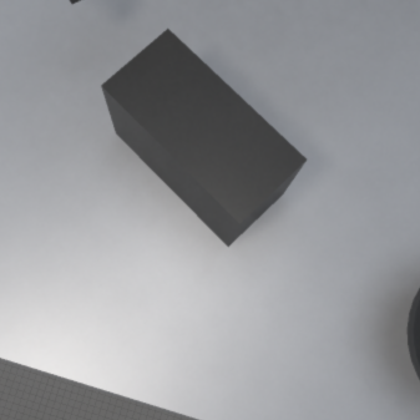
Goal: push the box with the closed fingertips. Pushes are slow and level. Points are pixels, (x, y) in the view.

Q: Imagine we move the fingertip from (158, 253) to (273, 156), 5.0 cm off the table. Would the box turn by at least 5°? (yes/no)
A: yes
